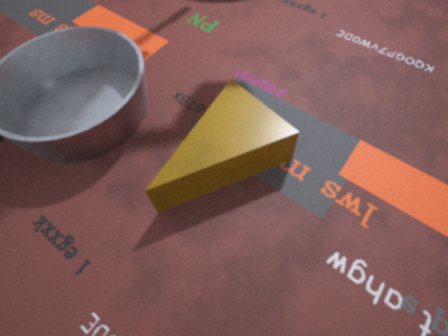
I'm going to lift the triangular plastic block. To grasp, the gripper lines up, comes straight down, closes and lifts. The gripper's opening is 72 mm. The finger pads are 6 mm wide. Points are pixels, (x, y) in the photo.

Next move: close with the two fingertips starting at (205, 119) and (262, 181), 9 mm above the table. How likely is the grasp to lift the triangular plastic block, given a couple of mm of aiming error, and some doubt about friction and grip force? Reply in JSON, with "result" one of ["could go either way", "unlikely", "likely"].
{"result": "likely"}
